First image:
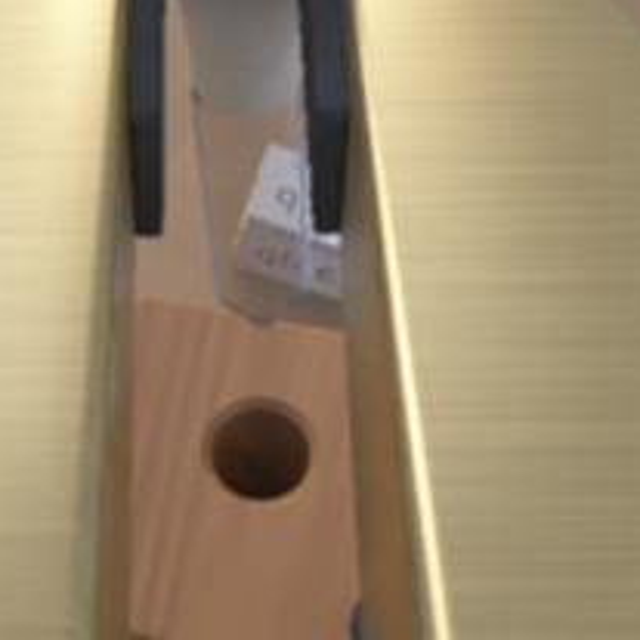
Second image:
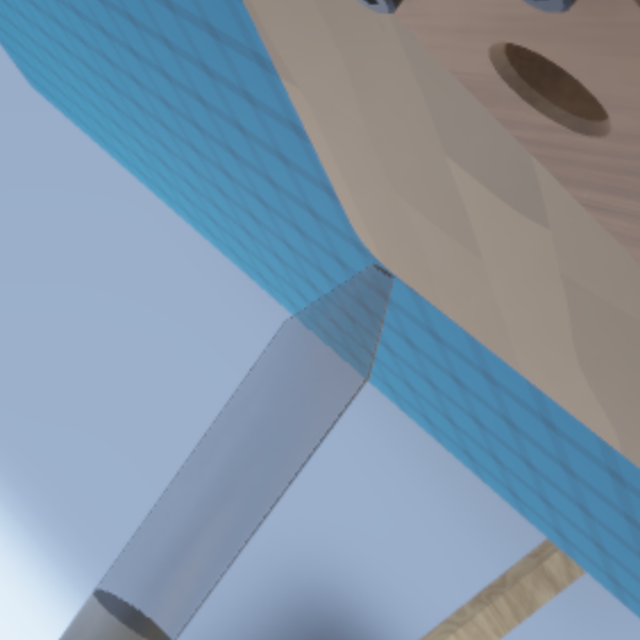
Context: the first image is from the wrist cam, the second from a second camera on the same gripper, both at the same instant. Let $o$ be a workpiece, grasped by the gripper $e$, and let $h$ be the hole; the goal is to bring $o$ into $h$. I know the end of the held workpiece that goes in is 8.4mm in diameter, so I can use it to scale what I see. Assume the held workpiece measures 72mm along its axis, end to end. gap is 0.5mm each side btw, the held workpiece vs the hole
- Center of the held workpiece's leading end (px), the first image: (263, 318)
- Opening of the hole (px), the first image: (260, 450)
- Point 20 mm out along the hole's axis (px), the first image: (263, 332)
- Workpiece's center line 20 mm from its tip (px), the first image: (253, 189)
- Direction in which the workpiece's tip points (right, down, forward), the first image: [0.06, 0.69, 0.73]
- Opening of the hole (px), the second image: (548, 90)
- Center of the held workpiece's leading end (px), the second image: (383, 270)
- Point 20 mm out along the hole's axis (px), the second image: (368, 308)
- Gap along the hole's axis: 16.7 mm
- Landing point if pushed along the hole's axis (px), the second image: (529, 93)
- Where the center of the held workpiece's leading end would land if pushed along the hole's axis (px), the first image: (260, 416)
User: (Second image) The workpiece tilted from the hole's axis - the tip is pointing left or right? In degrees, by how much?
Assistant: Left, 4°
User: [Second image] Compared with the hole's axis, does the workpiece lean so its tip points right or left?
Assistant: Left
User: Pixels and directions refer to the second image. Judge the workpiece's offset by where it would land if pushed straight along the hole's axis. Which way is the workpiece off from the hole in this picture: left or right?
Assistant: left
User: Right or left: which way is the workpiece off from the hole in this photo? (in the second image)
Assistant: It's off to the left.
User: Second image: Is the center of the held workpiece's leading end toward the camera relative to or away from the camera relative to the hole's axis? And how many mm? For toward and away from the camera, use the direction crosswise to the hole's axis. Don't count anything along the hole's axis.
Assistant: Away, 3.2 mm
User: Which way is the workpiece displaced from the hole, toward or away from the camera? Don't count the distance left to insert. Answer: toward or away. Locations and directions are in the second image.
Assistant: away
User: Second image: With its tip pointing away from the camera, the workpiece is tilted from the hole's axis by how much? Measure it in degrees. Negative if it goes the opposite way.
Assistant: 1
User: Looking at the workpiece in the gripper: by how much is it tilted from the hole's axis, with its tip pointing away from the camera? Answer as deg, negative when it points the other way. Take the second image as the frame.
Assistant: 1
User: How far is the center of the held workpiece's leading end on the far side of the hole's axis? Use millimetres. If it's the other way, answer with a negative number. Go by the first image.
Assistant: 3.4
